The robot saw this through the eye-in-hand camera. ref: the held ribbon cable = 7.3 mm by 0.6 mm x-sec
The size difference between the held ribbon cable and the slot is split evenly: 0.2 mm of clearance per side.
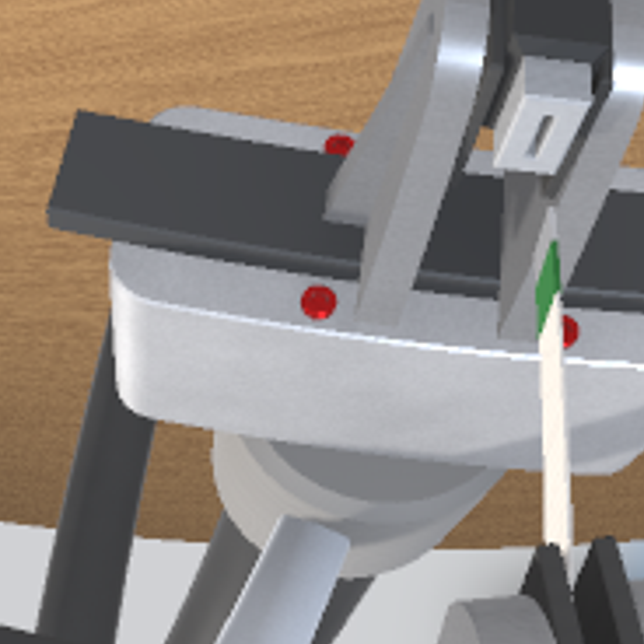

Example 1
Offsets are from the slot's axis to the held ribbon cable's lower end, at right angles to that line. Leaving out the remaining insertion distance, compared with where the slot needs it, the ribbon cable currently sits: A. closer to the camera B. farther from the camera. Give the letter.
A
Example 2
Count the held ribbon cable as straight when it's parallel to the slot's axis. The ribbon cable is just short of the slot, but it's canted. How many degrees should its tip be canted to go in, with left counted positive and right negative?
-4°
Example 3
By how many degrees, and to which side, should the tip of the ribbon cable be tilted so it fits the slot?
4° to the right
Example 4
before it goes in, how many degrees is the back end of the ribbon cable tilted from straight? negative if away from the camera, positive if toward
+11°
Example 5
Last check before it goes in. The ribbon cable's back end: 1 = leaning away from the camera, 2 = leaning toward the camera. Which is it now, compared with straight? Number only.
2
